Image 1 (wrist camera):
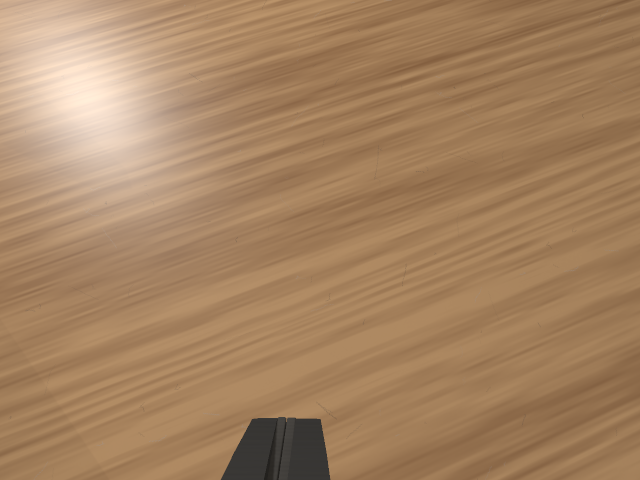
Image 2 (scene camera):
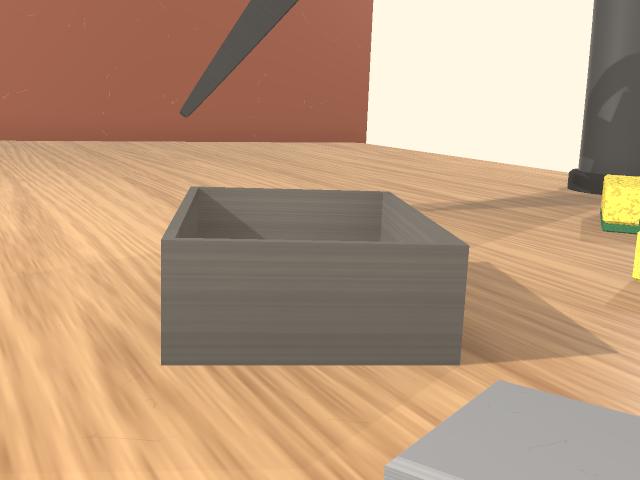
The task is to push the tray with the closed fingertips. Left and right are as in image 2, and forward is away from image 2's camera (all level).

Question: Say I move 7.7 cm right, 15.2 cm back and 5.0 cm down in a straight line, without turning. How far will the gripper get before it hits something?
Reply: About 12.7 cm
